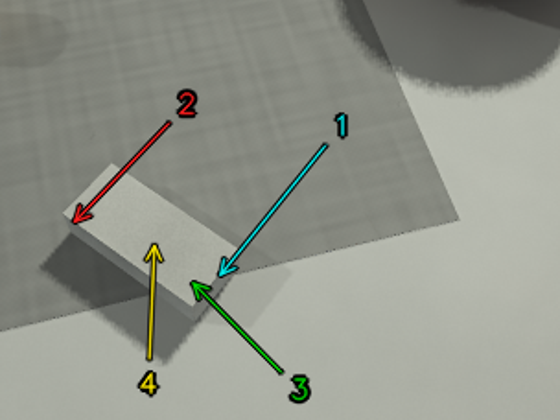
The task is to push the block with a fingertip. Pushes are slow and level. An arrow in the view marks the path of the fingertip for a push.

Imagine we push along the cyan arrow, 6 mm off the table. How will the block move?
It slides, and turns clockwise by about 20° (seen from above).
